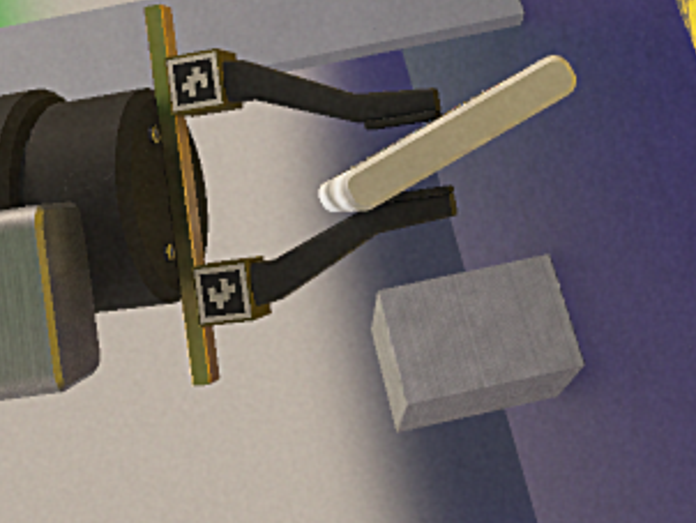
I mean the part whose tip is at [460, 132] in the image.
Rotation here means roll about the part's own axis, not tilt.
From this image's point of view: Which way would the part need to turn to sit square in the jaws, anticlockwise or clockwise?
Clockwise

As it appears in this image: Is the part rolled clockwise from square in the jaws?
No
